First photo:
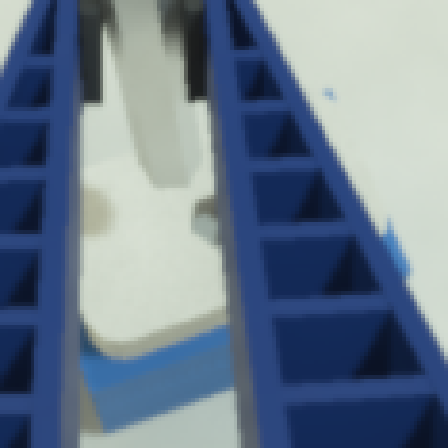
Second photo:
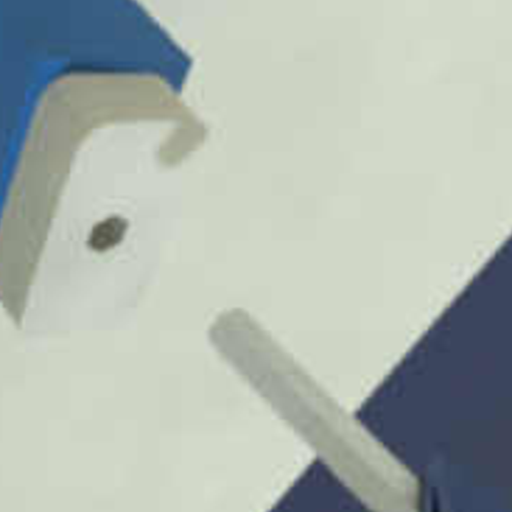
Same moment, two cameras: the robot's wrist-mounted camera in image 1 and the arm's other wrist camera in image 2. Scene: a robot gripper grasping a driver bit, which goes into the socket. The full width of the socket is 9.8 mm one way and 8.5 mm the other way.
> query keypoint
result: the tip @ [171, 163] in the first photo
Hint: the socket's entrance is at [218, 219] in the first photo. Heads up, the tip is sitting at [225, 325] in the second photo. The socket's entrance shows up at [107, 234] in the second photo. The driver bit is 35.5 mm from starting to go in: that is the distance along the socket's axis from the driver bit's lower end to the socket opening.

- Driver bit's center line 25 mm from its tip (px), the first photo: [158, 99]
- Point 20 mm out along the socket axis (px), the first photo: [220, 186]
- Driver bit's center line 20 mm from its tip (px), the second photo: [297, 398]
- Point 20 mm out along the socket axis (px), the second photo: [159, 301]
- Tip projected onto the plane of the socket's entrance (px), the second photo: [126, 203]
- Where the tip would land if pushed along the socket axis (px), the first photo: [172, 224]
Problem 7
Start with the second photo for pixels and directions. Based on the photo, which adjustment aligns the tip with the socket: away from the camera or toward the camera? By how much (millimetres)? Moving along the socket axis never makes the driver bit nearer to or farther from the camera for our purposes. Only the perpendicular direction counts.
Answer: Away, 4 mm
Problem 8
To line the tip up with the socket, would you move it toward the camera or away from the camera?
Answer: Away
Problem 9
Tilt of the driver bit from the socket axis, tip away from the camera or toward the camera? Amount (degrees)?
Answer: Toward, 1°
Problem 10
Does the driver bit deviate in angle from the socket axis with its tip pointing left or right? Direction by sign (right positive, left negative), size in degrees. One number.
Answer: -4
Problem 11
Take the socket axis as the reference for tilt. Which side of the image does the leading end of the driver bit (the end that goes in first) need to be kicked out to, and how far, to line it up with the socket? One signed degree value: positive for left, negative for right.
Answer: -4°
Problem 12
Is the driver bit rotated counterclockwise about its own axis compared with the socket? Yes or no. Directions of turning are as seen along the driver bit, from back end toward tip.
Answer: No
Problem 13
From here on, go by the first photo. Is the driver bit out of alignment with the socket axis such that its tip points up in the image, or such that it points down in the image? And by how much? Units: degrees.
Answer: Down, 3°
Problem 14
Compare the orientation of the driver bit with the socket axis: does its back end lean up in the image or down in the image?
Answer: Up
